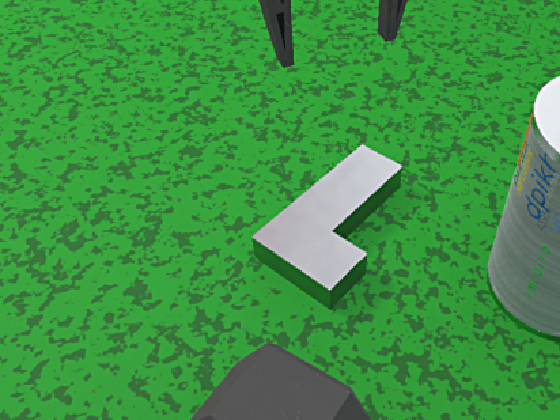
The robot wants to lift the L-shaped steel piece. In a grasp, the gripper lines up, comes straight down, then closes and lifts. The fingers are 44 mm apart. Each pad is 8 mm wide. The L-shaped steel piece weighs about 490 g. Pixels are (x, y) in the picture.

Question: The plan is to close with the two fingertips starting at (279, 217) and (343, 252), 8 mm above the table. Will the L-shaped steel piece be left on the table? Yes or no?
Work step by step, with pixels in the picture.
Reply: Way in: a finger hits the L-shaped steel piece at (346, 240).
Answer: Yes
